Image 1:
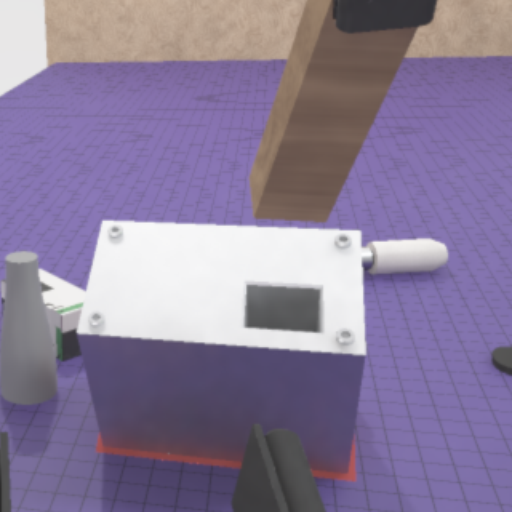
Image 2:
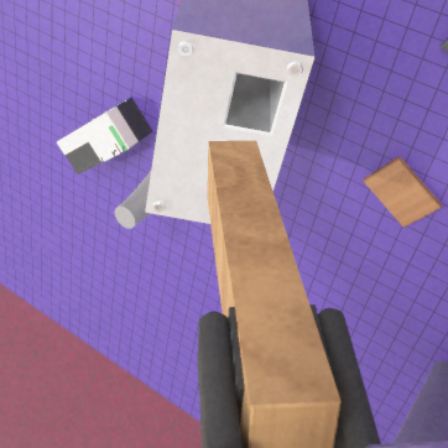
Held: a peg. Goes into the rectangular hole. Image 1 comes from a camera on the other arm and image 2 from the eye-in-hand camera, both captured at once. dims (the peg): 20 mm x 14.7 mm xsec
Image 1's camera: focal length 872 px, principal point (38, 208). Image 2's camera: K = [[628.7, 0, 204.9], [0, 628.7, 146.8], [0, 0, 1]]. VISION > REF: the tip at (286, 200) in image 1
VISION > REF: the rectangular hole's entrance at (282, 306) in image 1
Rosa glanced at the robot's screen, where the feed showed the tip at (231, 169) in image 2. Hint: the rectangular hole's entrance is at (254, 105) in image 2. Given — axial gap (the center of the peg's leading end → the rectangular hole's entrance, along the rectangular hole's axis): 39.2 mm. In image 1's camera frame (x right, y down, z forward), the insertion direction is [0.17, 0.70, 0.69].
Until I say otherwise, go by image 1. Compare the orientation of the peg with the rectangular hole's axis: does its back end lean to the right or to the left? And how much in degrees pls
Right, 12 degrees
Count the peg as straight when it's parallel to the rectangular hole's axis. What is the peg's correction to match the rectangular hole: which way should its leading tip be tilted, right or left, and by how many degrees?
Right, 12 degrees
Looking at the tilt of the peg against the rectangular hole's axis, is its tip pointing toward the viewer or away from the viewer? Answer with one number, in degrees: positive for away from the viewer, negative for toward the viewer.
6
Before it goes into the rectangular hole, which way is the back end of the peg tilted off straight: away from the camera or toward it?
The back end is tilted 6° toward the camera.
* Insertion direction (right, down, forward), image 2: [0.08, -0.60, 0.80]
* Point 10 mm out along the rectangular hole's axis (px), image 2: (253, 120)
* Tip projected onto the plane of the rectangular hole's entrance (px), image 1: (283, 289)
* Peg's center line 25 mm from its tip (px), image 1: (309, 141)
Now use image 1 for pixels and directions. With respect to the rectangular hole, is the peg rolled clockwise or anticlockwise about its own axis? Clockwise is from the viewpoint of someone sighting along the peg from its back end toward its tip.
Anticlockwise
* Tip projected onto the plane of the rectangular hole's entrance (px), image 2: (236, 101)
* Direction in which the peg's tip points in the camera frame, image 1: [-0.01, 0.60, 0.80]
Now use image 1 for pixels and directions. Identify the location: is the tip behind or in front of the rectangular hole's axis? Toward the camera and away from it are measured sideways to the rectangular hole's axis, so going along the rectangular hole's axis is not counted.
Behind
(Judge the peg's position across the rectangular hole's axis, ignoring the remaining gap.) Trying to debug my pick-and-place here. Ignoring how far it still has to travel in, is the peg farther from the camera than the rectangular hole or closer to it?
Farther
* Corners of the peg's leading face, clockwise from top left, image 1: (250, 179), (317, 183), (323, 222), (254, 218)
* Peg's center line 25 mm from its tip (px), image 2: (240, 211)
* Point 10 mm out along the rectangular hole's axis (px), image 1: (283, 285)
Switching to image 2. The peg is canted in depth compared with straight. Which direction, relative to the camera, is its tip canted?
Away from the camera
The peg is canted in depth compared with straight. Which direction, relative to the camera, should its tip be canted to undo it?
Toward the camera
